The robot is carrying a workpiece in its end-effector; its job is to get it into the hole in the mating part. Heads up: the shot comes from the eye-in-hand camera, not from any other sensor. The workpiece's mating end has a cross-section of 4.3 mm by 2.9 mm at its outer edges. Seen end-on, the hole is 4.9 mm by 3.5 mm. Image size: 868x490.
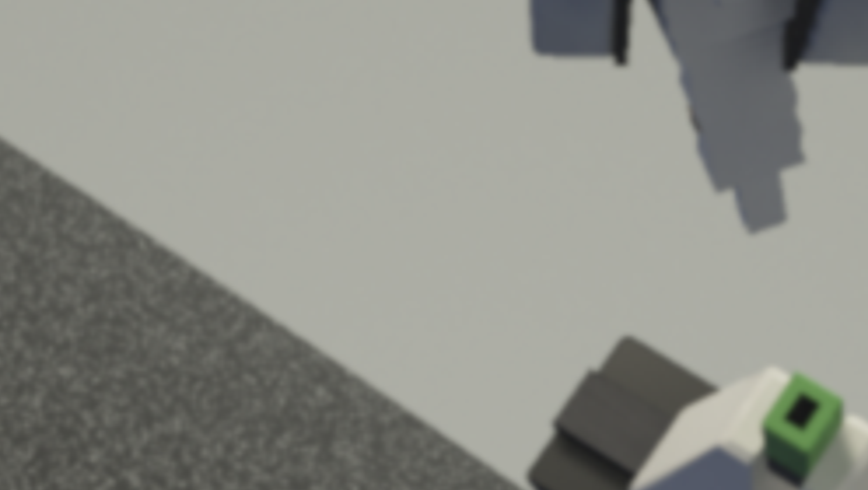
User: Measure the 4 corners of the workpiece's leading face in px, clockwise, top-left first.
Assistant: (743, 216), (775, 205), (783, 223), (751, 234)
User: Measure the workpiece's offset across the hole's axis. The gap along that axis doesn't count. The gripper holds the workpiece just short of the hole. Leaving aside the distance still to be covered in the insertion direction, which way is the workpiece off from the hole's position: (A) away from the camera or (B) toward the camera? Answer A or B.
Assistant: A
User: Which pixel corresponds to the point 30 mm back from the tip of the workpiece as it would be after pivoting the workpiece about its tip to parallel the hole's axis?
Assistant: (744, 64)
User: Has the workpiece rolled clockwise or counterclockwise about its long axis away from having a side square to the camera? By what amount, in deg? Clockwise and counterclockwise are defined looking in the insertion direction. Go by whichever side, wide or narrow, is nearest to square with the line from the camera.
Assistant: Hard to tell from this view: somewhere between 6° clockwise and 22° counterclockwise. I'd look again from closer, or from another side.
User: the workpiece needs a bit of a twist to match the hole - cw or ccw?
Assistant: ccw
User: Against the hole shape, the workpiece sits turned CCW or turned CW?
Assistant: CW
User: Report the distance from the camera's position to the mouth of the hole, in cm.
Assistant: 20.0 cm
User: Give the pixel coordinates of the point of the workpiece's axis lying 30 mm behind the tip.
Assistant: (730, 48)
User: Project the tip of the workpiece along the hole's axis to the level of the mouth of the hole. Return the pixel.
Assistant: (782, 399)
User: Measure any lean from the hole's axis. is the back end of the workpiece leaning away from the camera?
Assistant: yes
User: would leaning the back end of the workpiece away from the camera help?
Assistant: no
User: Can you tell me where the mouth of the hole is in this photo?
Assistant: (802, 411)
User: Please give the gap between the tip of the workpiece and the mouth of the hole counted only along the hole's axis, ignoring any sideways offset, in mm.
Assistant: 57.3 mm
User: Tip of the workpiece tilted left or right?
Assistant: Right
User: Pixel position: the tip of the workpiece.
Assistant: (763, 220)
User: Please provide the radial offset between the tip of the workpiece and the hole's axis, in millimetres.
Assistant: 3.3 mm
